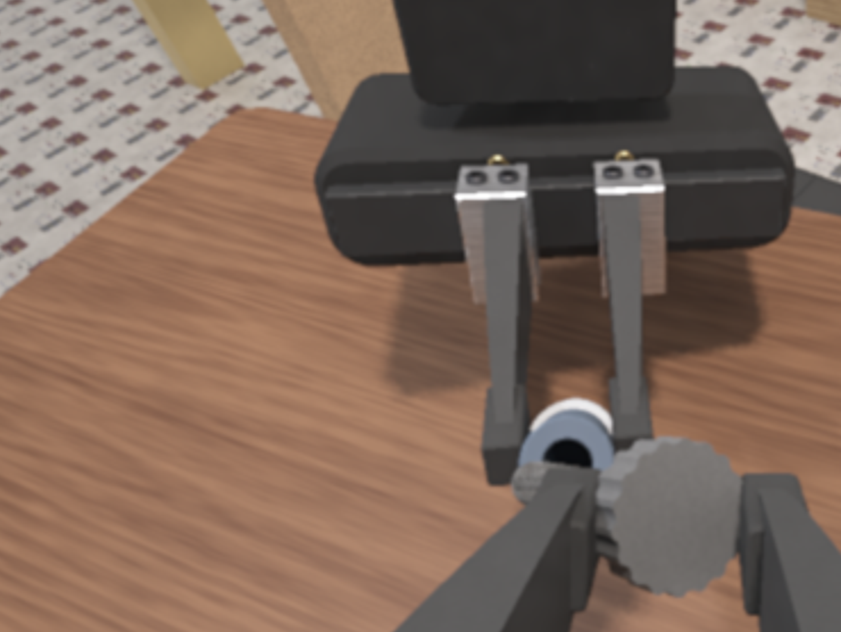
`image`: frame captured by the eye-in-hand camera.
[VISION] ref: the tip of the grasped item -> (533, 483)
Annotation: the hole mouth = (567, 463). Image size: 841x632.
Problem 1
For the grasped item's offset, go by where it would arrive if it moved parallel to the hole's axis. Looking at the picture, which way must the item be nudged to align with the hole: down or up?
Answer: Up
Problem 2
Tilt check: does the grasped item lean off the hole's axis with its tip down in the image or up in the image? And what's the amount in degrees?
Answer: 2 degrees down
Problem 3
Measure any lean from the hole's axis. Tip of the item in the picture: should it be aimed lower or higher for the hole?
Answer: higher
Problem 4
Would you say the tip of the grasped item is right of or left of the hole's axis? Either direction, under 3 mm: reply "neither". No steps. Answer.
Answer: Left
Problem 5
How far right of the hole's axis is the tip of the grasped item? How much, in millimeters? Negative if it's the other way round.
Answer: -6
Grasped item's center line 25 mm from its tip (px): (594, 497)
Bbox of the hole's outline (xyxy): [541, 437, 593, 488]
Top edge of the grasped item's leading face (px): (532, 461)
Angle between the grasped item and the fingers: 35 degrees
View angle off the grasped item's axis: 21 degrees
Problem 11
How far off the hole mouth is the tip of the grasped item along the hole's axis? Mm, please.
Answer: Hard to tell when looking along the axis: roughly 2 to 18 mm. A side view would help.
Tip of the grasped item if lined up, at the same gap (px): (566, 466)
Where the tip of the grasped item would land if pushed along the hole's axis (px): (535, 480)
